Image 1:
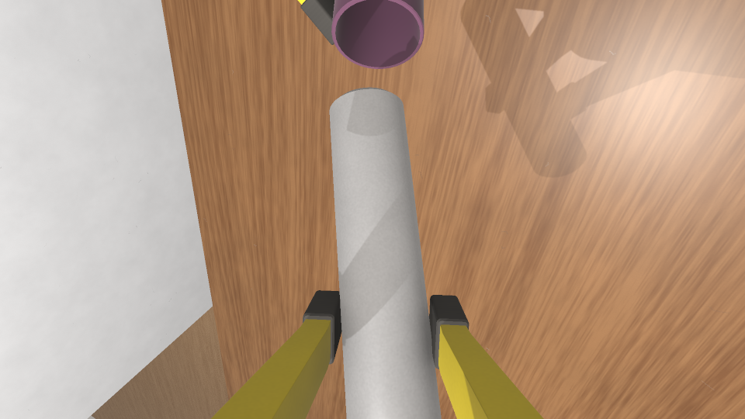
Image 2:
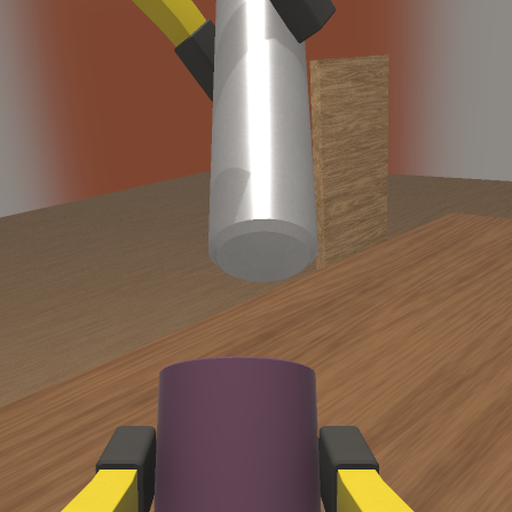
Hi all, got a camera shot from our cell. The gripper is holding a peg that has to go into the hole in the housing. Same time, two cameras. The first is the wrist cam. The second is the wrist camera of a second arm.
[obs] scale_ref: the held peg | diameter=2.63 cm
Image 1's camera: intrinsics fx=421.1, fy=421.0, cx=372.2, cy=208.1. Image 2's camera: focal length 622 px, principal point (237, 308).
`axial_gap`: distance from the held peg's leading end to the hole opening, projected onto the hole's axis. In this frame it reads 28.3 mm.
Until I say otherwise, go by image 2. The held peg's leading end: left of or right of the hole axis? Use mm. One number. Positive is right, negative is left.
6.1
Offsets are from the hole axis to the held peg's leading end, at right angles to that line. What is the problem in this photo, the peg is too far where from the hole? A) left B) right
B
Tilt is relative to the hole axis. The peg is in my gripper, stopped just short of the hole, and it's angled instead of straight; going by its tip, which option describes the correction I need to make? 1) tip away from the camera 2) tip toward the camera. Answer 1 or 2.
1
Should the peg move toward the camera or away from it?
toward
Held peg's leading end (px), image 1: (366, 106)
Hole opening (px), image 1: (377, 36)
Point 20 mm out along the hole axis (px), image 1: (375, 77)
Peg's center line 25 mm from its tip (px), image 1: (371, 170)
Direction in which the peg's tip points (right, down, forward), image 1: [-0.08, -0.94, 0.32]
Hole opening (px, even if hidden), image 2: (237, 374)
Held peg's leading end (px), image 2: (263, 258)
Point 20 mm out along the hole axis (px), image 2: (237, 289)
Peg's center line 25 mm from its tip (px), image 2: (261, 175)
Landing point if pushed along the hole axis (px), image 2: (264, 375)
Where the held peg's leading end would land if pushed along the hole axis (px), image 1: (369, 47)
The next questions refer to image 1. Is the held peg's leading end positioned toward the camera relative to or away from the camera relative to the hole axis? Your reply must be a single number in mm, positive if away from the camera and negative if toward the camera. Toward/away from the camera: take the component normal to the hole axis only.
5.6
